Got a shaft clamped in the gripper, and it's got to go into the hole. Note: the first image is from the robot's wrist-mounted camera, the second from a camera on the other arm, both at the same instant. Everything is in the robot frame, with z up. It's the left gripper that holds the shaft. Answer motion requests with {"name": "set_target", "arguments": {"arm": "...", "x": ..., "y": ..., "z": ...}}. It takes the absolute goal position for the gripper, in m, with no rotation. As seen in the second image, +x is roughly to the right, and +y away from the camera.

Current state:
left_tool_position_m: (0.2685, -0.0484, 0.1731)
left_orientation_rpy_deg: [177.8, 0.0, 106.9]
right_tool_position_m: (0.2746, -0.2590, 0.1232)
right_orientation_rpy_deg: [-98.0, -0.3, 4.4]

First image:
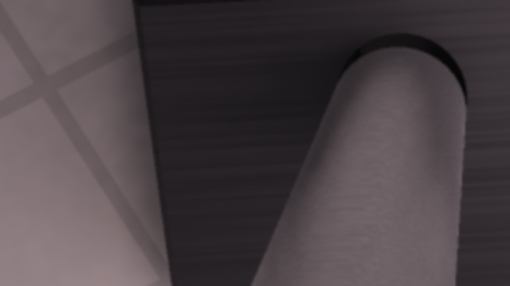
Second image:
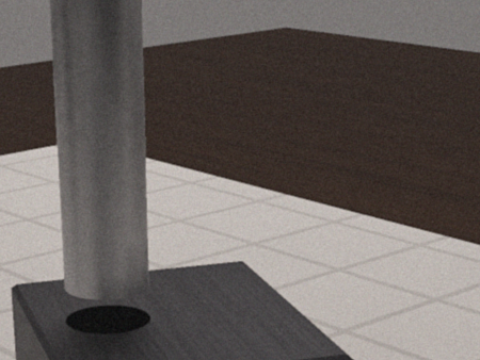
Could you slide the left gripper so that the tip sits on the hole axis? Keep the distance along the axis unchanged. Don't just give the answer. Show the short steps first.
Now at (0.2685, -0.0484, 0.1731)
Move by (0.0000, -0.0001, 0.0000)
x: 0.2685 + 0.0000 = 0.2685
y: -0.0484 - 0.0001 = -0.0485
z: 0.1731 + 0.0000 = 0.1731
Answer: {"name": "set_target", "arguments": {"arm": "left", "x": 0.2685, "y": -0.0485, "z": 0.1731}}

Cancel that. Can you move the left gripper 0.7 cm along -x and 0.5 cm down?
{"name": "set_target", "arguments": {"arm": "left", "x": 0.2615, "y": -0.0484, "z": 0.1681}}
